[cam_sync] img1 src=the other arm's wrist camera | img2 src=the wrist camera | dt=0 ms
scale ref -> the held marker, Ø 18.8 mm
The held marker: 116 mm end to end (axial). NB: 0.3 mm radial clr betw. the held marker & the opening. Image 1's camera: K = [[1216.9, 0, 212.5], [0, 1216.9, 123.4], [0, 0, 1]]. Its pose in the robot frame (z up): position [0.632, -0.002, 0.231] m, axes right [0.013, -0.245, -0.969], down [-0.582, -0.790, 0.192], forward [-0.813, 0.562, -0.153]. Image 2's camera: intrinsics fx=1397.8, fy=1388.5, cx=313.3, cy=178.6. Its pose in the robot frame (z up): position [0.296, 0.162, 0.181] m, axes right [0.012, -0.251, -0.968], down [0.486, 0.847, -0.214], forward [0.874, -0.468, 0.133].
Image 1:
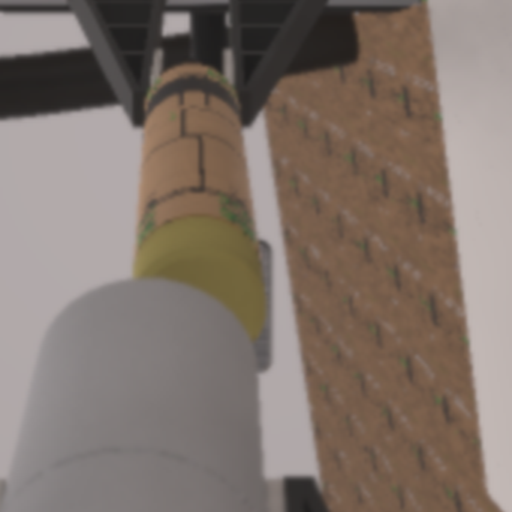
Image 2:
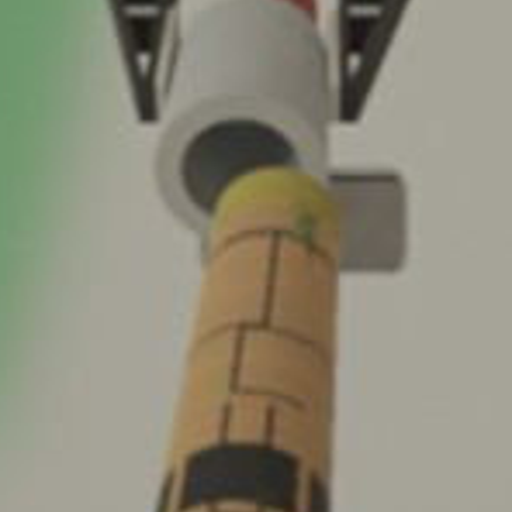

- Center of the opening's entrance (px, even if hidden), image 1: [147, 375]
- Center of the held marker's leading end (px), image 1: [198, 312]
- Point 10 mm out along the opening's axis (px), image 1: [150, 332]
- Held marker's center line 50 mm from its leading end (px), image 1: [194, 172]
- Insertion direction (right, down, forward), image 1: [0.00, 0.38, -0.93]
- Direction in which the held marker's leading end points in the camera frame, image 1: [0.03, 0.34, -0.94]
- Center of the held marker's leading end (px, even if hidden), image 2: [278, 221]
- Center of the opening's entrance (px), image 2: [241, 172]
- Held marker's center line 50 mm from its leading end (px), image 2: [254, 420]
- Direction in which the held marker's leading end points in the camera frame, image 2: [0.03, -0.45, 0.89]
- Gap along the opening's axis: 14.5 mm
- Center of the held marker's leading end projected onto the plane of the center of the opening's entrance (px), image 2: [280, 175]
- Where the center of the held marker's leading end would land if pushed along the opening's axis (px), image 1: [197, 372]
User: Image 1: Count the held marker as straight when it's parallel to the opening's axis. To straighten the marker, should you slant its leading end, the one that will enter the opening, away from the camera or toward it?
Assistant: away
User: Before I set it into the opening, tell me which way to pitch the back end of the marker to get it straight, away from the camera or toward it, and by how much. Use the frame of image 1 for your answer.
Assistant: Toward the camera by 2°
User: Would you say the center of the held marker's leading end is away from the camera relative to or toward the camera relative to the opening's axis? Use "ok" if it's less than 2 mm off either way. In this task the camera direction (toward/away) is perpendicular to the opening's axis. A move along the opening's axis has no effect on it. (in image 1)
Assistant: ok
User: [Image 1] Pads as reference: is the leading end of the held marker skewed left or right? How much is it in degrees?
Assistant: Right, 2°
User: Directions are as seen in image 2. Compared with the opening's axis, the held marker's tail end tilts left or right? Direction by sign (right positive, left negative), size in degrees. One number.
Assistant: -2
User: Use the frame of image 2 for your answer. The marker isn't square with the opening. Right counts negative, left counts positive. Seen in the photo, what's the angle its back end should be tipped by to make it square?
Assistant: -2°
